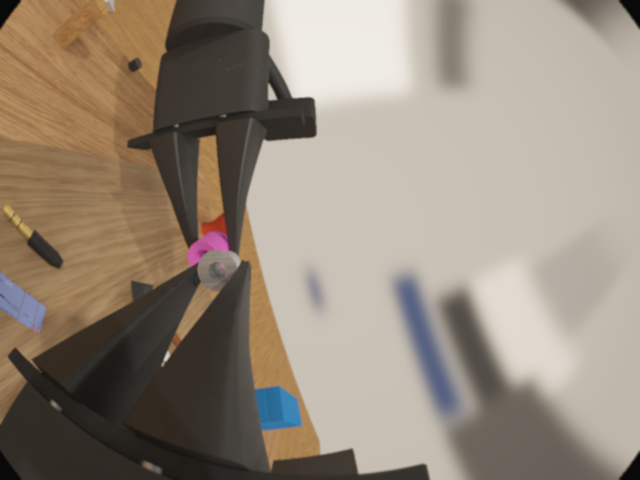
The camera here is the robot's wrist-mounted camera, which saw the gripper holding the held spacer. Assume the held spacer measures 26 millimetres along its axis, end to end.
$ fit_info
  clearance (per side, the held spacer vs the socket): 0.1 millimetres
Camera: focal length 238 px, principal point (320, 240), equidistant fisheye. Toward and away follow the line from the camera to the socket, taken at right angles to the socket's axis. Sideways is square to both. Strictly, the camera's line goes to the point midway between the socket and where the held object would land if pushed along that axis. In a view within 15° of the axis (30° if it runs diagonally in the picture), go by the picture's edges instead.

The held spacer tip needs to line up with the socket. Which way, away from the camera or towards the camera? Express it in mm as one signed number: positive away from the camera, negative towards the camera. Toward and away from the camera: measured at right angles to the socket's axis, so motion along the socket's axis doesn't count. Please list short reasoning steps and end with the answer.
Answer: Tip at (228, 263), socket at (204, 260)
Gap along the axis ≈ 11.0 mm
Pushed straight in, it lands at (234, 255)
Its miss has a component of 25.1 px towards the camera
Scale that way ≈ 1.36 px/mm
Offset = 25.1 / 1.36 = 18.5 mm
Final answer: +18.5
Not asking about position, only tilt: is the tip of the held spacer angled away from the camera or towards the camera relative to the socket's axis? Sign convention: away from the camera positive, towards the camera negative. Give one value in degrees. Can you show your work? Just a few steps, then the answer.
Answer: Tip at (228, 263)
20 mm back along its center line: (219, 268)
If it were straight, that would be at (214, 280)
The difference has a component of 10.7 px towards the camera
At about 1.66 px/mm, that's 10.7 / 1.66 = 6.4 mm
Its rear end leans asin(6.4 / 20) = 19° that way, so its tip points away from the camera
Final answer: +19
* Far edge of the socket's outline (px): (198, 266)
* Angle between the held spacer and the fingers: 24°
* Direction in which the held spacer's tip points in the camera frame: [-0.18, -0.04, 0.98]
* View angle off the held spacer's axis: 14°
